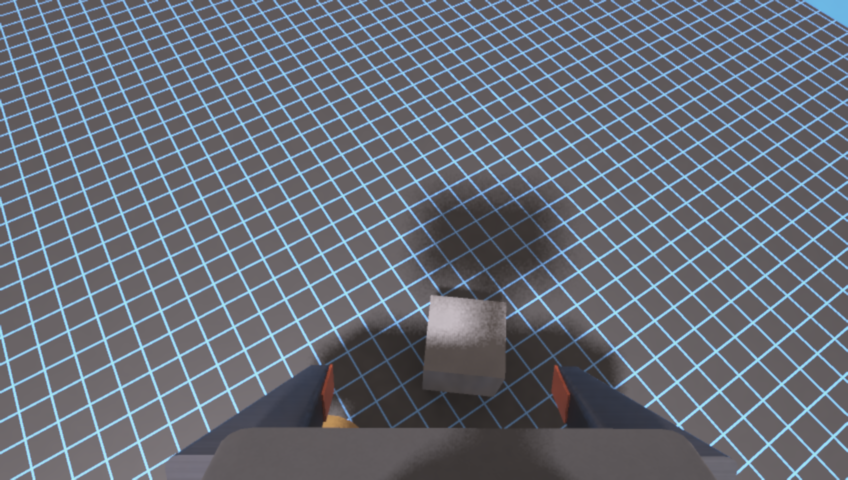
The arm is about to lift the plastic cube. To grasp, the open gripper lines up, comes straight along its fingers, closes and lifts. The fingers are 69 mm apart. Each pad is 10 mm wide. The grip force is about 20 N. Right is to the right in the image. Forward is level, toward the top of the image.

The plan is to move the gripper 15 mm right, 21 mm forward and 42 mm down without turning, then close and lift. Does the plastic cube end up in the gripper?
Yes
